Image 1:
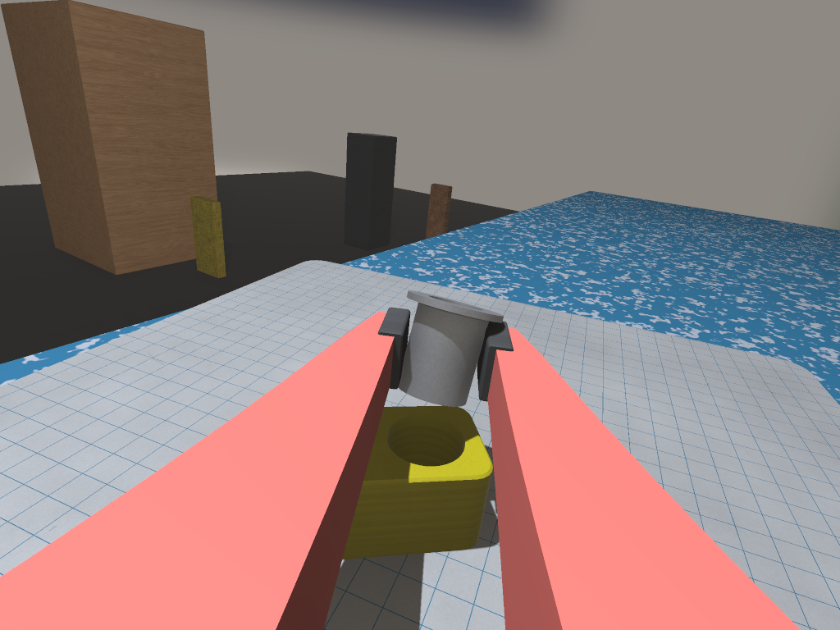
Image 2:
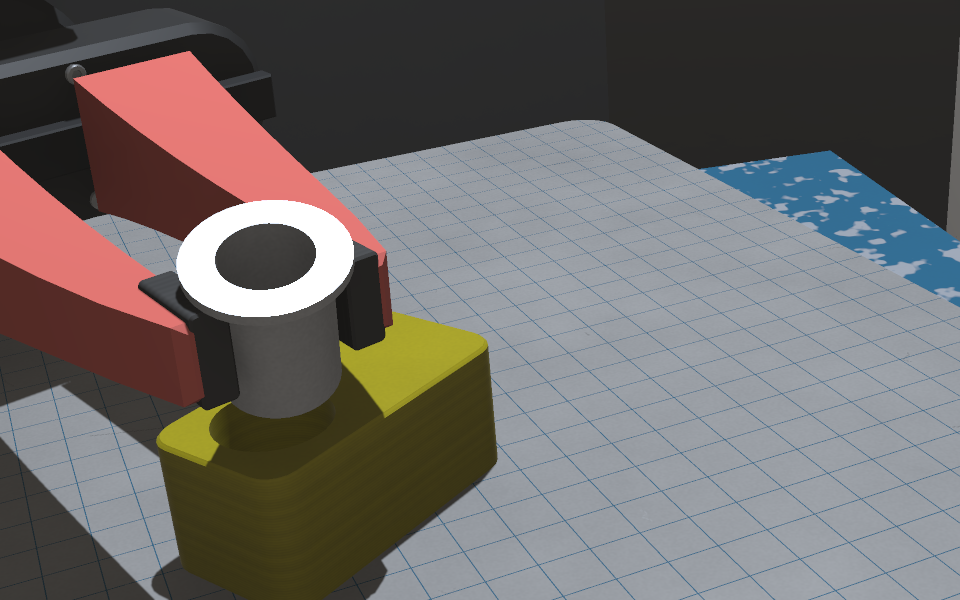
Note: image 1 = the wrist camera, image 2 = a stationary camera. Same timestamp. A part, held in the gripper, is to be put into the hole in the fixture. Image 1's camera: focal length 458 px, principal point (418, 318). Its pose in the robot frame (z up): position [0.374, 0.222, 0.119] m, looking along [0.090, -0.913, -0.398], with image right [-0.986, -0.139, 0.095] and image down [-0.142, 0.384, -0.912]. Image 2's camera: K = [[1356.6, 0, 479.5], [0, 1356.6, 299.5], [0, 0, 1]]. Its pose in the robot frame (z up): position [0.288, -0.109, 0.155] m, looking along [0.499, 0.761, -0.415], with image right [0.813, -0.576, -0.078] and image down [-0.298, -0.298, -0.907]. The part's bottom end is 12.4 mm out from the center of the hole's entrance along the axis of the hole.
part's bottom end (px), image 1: (431, 393)
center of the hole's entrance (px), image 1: (426, 438)
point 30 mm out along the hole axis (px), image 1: (436, 353)
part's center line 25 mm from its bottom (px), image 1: (452, 315)
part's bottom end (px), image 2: (281, 373)
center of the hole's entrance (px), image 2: (272, 418)
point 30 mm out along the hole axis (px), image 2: (249, 276)
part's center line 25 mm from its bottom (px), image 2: (268, 273)
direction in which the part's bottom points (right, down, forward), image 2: [-0.01, 0.73, 0.69]
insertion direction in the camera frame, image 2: [0.08, 0.91, 0.41]
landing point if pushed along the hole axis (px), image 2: (290, 431)
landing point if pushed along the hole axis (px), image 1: (427, 425)

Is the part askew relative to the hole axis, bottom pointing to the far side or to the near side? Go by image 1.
near side

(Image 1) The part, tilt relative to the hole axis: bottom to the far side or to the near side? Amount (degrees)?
near side, 18°

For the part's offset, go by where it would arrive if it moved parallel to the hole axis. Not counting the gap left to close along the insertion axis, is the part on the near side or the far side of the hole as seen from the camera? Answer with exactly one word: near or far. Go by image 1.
far

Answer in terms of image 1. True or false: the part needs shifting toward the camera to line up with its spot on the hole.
True

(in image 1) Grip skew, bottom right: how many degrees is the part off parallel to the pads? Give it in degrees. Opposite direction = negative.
-8

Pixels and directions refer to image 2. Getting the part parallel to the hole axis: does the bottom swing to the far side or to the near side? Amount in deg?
near side, 19°

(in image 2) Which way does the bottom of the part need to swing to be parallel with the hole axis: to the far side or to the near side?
near side
